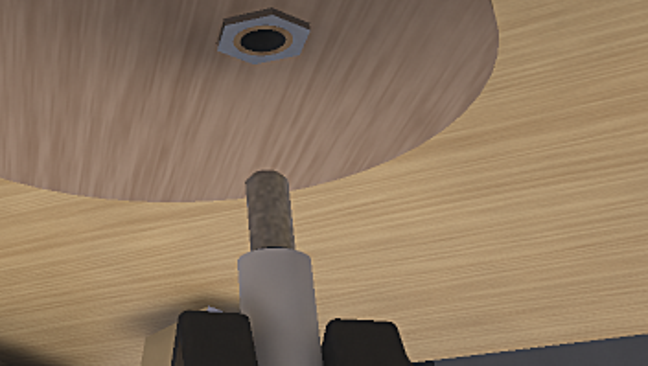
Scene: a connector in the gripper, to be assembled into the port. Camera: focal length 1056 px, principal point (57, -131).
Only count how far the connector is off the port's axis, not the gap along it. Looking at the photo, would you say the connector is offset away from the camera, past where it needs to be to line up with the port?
Yes
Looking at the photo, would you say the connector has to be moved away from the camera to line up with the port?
No
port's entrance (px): (263, 40)
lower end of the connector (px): (266, 176)
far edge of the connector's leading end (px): (266, 182)
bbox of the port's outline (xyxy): [240, 28, 285, 52]
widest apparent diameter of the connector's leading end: 30 px
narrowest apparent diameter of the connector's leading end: 12 px
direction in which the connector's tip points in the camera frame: [0.04, -0.77, 0.64]
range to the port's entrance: 14.8 cm
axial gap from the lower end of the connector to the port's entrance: 17 mm
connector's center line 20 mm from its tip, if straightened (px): (281, 338)
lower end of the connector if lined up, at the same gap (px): (274, 156)
